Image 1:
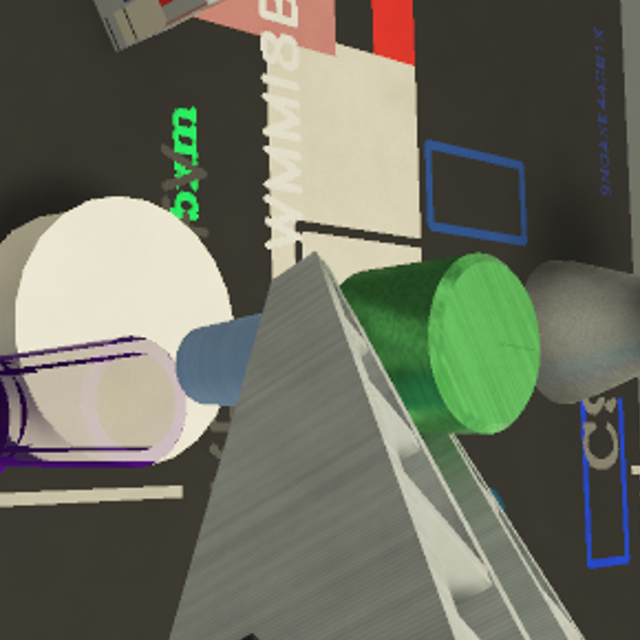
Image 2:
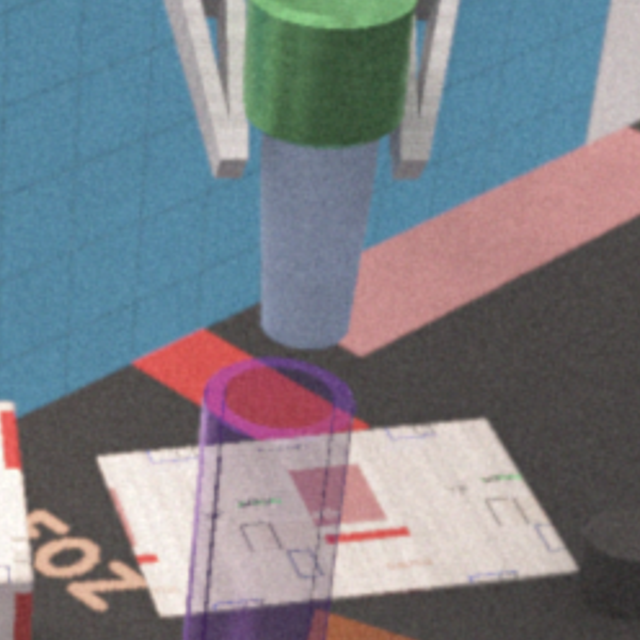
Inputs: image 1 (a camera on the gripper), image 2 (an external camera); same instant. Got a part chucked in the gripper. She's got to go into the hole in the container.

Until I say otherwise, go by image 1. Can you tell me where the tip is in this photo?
(205, 365)
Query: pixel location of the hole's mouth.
(137, 401)
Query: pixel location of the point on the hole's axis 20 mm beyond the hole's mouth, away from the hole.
(226, 395)
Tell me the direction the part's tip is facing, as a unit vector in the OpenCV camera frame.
[-0.61, 0.05, 0.79]
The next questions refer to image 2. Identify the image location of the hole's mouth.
(279, 397)
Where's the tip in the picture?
(305, 325)
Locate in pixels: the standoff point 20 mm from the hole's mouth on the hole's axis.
(293, 263)
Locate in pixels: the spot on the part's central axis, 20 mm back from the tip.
(316, 183)
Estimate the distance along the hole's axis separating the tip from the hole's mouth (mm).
14
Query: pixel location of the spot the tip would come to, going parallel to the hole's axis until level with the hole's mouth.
(295, 416)
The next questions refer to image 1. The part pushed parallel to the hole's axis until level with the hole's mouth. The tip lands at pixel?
(145, 372)
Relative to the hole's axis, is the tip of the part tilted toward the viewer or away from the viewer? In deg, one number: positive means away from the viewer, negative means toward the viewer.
-1
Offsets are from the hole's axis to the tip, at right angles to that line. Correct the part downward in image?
Yes
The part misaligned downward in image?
No
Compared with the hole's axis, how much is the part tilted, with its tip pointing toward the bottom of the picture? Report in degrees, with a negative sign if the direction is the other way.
-1
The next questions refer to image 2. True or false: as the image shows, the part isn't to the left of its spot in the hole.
True
